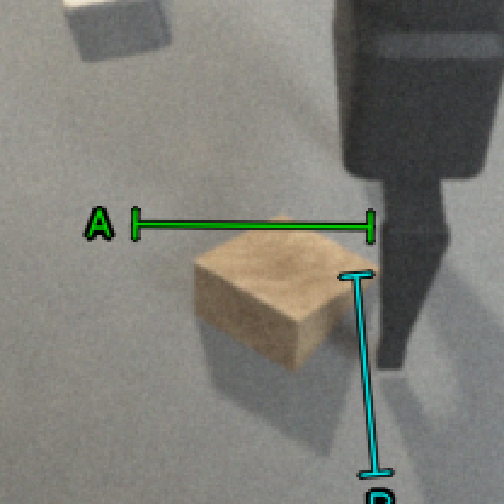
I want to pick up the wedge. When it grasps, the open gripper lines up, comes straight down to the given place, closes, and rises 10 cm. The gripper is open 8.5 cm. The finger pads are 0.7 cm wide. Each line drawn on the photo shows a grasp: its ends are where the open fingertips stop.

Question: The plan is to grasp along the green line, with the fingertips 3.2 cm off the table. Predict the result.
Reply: The fingers miss it, and close on air.
